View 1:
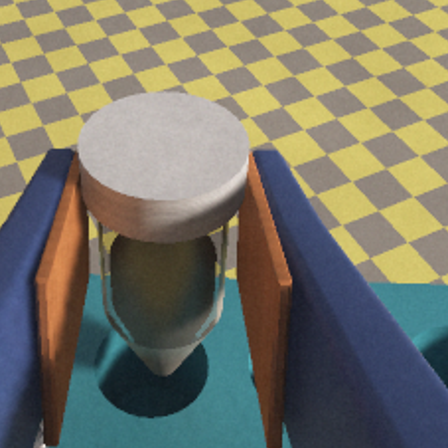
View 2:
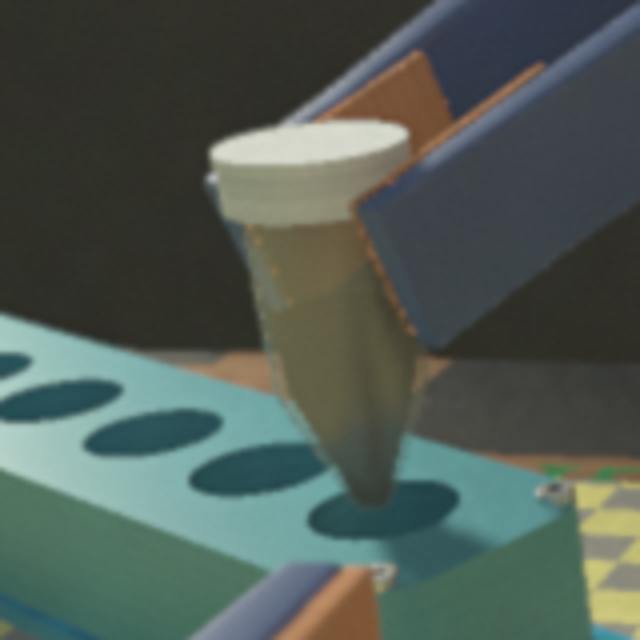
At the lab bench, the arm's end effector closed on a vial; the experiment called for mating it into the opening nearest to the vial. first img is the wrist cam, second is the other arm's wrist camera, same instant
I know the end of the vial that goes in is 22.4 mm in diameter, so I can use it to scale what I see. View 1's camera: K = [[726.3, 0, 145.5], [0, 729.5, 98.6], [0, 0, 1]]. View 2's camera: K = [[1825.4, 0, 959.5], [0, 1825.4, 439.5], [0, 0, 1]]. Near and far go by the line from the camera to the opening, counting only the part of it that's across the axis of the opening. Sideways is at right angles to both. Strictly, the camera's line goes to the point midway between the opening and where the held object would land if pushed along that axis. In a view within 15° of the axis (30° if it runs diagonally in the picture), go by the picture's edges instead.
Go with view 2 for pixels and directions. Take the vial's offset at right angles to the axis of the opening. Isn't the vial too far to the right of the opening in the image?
No
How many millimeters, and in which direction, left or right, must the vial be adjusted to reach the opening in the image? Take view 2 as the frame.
1.4 mm, right
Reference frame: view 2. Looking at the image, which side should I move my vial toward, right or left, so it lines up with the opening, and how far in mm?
Right, 1.4 mm
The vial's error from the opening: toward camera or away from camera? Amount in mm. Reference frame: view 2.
Away from camera, 1.8 mm.
